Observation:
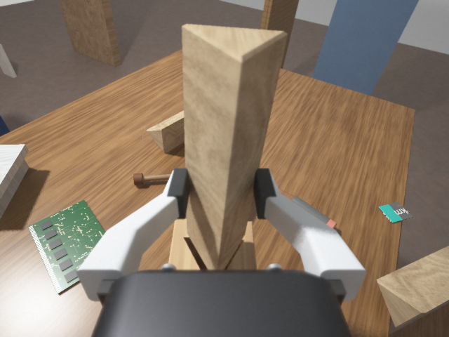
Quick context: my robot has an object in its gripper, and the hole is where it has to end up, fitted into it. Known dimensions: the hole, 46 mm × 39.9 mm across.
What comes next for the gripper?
Tilt the object's upper end 4 deg towards the camera, pivoting on its tip. Move the object 1.2 mm left and 1.1 mm towards the camera. Then guide it straight in.
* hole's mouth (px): (213, 254)
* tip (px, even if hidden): (215, 249)
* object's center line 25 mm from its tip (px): (218, 227)
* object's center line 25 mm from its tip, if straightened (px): (218, 230)
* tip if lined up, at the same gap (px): (214, 250)
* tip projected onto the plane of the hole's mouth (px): (215, 253)
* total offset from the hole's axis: 1.6 mm
